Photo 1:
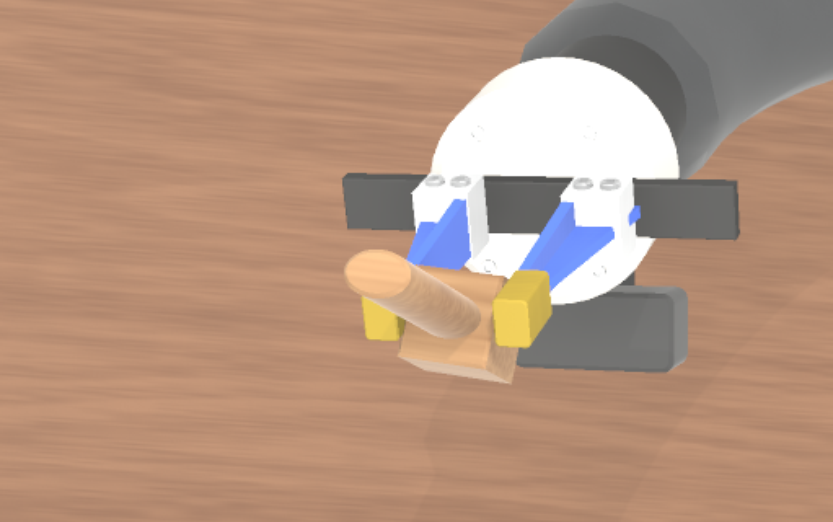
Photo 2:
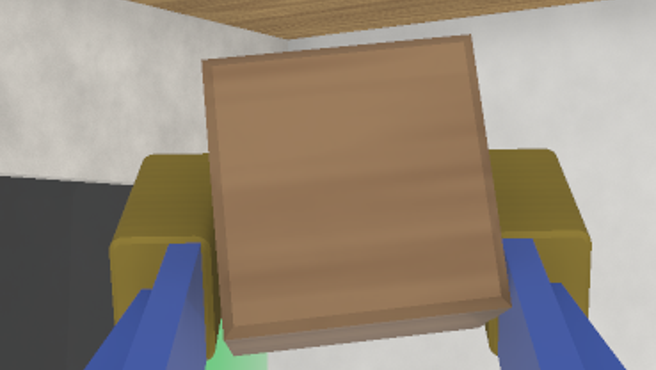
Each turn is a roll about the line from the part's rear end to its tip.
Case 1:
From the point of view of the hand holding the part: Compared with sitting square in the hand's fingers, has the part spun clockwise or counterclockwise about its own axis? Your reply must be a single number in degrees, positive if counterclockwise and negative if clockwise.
6

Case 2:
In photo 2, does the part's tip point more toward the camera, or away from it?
away
